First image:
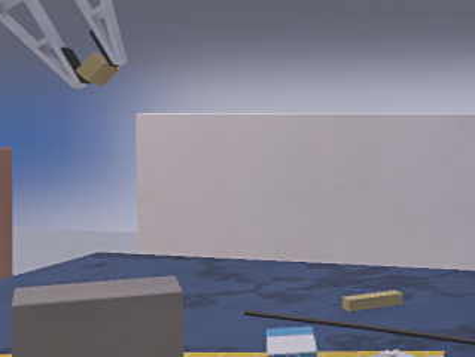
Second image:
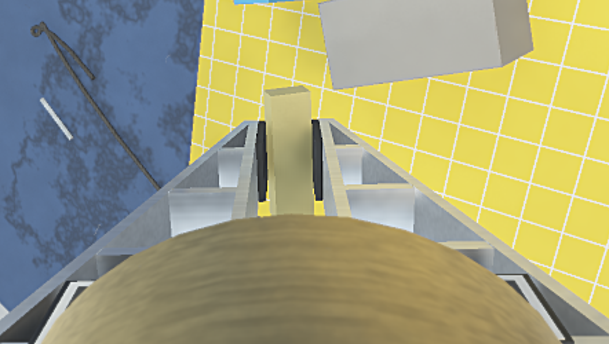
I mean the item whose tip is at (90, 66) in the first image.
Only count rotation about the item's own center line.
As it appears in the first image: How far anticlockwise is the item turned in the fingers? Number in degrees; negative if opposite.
+18

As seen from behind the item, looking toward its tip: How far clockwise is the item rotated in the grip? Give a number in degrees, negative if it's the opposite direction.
+18

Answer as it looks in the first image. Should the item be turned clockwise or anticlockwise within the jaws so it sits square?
Clockwise
